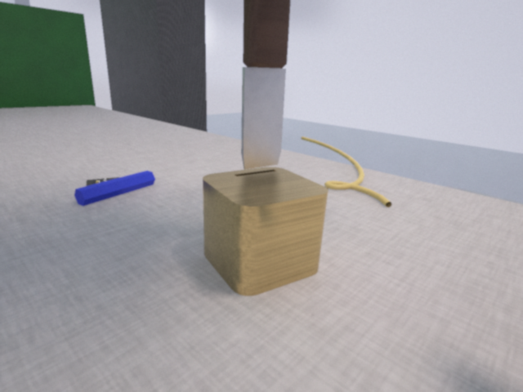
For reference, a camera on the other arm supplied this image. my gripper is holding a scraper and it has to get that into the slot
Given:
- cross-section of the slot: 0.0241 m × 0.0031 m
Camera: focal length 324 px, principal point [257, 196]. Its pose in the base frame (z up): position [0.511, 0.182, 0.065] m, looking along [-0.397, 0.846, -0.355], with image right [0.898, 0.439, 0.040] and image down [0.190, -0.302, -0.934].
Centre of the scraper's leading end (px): [261, 166]
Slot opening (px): [256, 172]
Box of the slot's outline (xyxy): [233, 169, 277, 176]
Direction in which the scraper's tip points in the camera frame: [-0.03, 0.93, 0.37]
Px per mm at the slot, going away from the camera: 0.6
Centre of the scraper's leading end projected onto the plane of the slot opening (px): [261, 171]
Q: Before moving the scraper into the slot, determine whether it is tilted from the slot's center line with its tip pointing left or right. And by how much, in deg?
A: Right, 1 deg
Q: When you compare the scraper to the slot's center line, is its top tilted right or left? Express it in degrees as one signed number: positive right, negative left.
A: -1
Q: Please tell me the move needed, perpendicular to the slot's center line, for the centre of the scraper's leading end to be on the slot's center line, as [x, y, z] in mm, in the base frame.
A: [-0.8, -4.4, 0.0]
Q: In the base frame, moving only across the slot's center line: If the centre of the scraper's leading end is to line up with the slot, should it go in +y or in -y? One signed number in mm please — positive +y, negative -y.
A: -4
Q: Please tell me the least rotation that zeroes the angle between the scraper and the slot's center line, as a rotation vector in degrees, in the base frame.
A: [-1, 0, 0]
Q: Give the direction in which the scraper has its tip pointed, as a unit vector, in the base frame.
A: [0.00, 0.01, -1.00]
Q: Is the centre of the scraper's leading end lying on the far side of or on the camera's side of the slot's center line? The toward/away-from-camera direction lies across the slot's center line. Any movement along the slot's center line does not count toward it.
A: Far side
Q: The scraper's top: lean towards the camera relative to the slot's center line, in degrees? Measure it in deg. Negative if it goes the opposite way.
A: +1
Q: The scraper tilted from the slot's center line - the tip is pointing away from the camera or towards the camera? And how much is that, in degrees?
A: Away, 1 deg
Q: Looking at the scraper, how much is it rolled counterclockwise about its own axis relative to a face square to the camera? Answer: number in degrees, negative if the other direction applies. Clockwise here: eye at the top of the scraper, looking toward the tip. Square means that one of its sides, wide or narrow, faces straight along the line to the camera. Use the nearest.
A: +33
